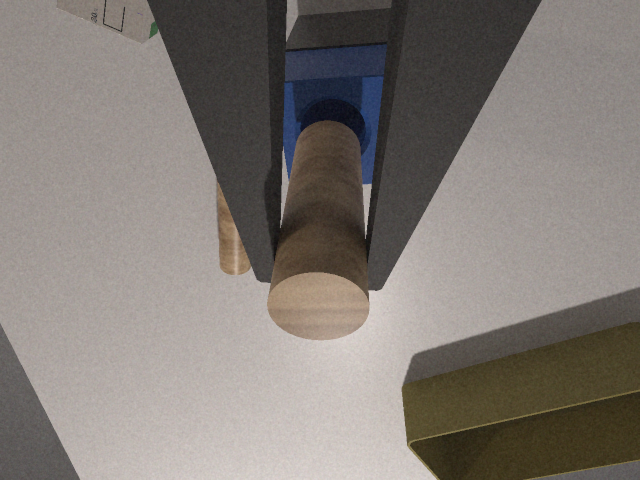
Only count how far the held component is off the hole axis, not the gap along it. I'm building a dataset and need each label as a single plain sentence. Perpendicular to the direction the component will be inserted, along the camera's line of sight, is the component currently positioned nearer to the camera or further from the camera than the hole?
It is positioned further from the camera.

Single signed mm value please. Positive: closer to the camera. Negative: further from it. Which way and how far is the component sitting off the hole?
-4

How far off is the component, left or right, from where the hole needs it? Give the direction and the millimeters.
1 mm left

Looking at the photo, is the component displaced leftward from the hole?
Yes

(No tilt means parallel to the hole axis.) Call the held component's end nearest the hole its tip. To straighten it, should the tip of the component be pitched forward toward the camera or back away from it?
The tip should be pitched back away from the camera.

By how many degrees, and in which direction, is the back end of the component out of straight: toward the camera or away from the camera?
2°, away from the camera

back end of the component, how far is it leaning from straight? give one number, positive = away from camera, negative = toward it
+2°
